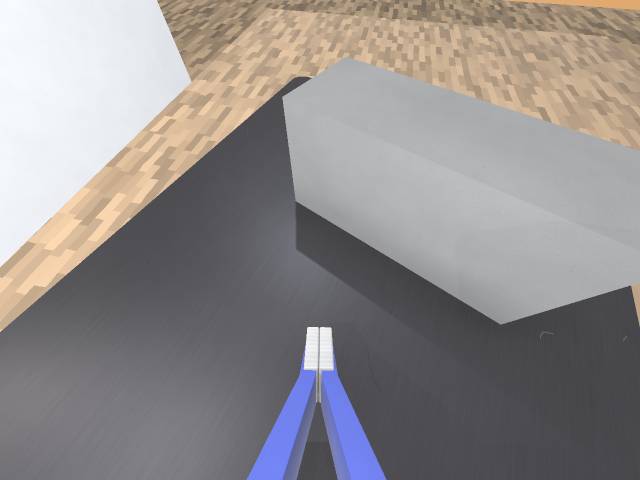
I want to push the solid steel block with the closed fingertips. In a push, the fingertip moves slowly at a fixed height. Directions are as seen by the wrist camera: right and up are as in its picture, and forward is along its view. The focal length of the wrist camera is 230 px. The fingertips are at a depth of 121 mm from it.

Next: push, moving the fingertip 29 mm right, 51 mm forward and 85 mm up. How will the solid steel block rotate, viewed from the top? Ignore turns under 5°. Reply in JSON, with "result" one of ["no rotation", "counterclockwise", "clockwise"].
{"result": "clockwise"}

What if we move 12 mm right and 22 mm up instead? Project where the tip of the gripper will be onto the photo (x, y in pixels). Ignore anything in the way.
(341, 300)

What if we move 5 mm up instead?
(319, 333)
